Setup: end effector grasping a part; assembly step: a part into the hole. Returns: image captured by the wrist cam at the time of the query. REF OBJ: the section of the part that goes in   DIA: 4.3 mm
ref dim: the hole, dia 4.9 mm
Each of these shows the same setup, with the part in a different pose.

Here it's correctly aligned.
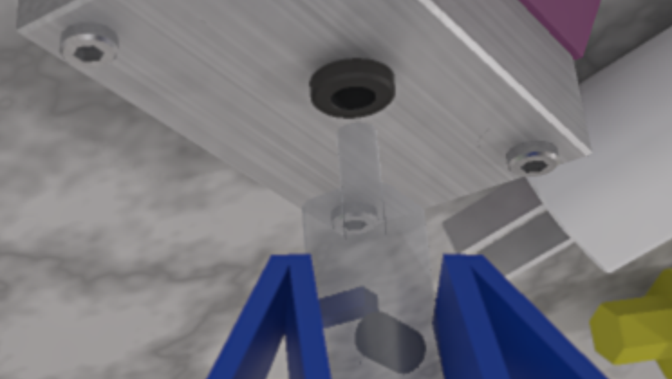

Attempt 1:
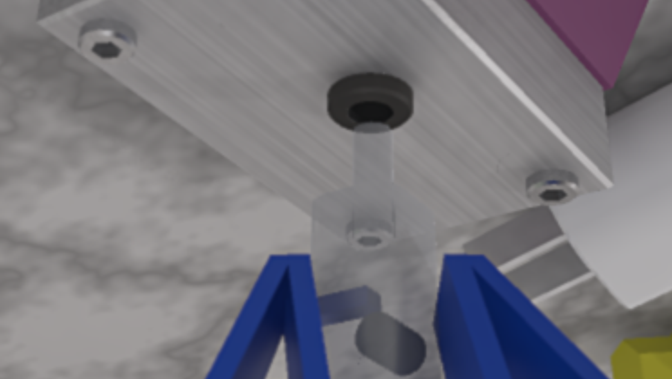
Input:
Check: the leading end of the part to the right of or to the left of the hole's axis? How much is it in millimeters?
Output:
0.2 mm right
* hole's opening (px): (370, 113)
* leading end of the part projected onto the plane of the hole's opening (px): (372, 113)

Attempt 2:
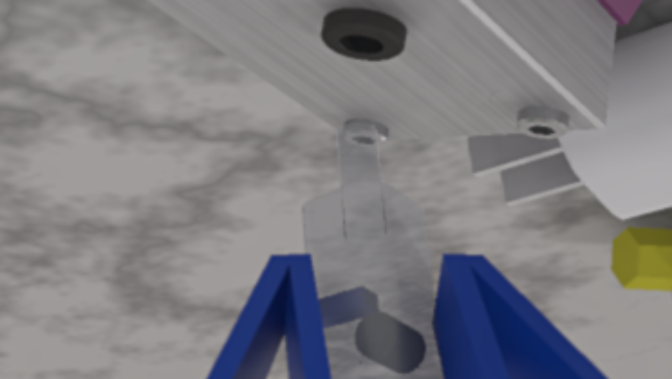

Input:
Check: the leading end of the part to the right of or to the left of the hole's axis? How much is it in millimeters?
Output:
1.1 mm right
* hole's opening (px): (361, 45)
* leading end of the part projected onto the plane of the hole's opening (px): (371, 47)

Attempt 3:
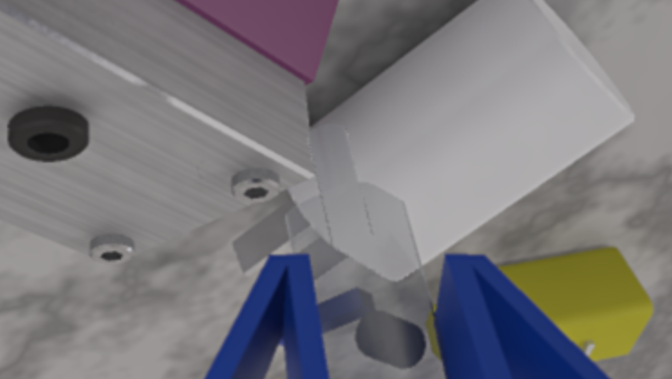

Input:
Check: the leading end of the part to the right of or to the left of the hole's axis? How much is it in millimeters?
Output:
31.1 mm right
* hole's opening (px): (48, 144)
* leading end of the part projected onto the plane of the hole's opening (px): (322, 98)
